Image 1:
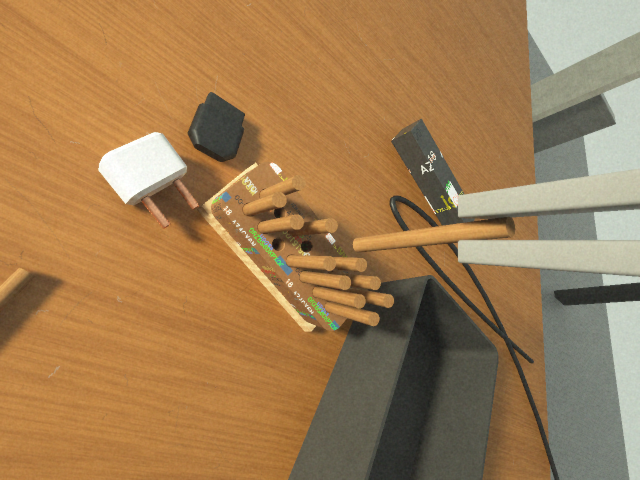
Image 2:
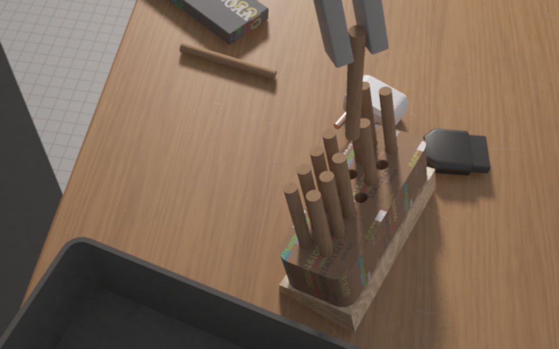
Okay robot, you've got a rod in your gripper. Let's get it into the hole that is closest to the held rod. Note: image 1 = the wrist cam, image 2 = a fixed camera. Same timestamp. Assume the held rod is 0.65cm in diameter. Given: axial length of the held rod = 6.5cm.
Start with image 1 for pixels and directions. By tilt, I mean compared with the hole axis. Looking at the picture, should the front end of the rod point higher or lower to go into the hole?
higher
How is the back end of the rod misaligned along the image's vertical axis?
Tilted up
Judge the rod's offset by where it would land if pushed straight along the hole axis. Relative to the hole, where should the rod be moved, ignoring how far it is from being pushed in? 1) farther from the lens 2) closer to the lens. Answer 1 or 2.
2
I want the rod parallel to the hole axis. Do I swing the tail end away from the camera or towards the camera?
towards
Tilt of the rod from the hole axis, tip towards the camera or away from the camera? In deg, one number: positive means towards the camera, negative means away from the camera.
11
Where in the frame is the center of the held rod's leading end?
(357, 245)
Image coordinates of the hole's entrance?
(306, 246)
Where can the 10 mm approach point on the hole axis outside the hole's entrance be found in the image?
(315, 246)
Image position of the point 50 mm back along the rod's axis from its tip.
(464, 232)
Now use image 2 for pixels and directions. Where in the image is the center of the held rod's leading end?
(352, 135)
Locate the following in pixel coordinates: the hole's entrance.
(360, 197)
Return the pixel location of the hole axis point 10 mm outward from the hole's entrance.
(358, 184)
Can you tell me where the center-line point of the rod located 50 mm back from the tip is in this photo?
(356, 58)
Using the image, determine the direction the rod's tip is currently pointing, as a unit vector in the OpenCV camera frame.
[0.06, 0.54, 0.84]
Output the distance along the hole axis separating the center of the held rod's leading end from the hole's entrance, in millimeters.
46 mm
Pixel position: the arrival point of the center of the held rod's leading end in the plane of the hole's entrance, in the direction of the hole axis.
(362, 200)
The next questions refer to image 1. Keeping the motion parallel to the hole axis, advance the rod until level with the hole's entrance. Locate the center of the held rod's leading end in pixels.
(310, 246)
